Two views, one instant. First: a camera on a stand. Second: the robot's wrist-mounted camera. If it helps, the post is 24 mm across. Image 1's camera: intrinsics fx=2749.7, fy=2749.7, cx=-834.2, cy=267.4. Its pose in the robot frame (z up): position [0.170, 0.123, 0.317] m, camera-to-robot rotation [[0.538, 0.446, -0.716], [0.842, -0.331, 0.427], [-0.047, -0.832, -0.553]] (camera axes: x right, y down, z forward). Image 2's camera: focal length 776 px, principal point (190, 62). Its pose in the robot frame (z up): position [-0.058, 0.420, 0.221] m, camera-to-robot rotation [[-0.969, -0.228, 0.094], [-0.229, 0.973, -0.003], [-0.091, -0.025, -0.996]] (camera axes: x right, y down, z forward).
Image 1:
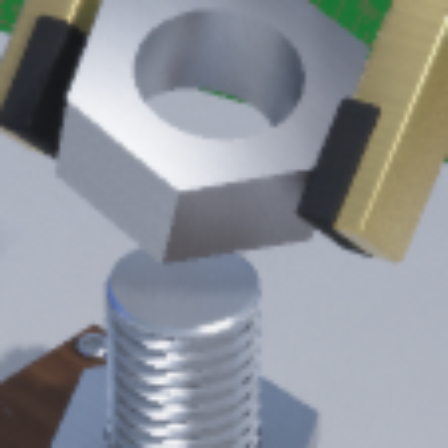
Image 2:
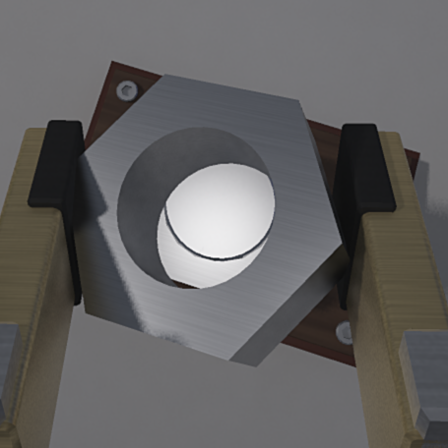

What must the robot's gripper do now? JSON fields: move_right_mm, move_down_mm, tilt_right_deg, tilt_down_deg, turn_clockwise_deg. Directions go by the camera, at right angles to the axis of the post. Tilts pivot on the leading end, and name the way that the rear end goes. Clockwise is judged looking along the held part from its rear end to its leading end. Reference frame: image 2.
{"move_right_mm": -0.6, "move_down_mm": -6.1, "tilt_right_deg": 14, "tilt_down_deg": 11, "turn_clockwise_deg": 0}
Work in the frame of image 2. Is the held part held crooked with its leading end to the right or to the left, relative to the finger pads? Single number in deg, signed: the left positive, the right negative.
-14
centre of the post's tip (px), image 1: (182, 282)
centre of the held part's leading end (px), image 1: (199, 151)
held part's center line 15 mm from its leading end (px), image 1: (212, 94)
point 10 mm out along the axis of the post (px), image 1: (183, 235)
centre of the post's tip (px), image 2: (220, 202)
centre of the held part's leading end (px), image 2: (224, 232)
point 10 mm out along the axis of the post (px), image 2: (220, 199)
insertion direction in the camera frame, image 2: [0.03, 0.22, 0.97]
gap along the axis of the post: 22.3 mm
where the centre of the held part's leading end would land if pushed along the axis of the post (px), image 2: (223, 233)
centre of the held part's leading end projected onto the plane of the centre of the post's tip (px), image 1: (198, 259)
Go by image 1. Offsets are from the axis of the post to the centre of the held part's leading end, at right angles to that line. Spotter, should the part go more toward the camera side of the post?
Yes
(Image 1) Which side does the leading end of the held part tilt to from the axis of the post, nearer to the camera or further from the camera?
further
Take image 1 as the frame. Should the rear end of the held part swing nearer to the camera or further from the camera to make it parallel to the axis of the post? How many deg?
16 degrees further
